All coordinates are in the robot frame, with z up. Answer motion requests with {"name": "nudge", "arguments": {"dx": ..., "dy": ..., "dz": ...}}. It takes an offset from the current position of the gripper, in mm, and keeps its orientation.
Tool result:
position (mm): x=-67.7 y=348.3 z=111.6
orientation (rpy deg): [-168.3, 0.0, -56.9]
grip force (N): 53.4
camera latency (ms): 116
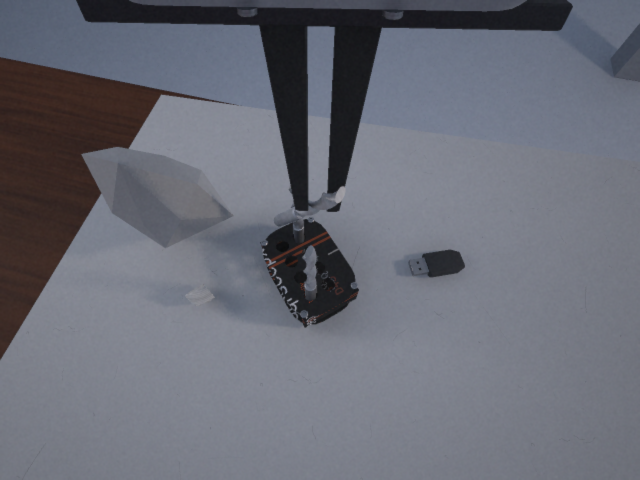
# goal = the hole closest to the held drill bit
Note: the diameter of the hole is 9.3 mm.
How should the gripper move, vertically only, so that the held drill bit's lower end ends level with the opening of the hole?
{"name": "nudge", "arguments": {"dx": 0.0, "dy": 0.0, "dz": -35.2}}
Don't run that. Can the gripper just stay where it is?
{"name": "nudge", "arguments": {"dx": 0.0, "dy": 0.0, "dz": 0.0}}
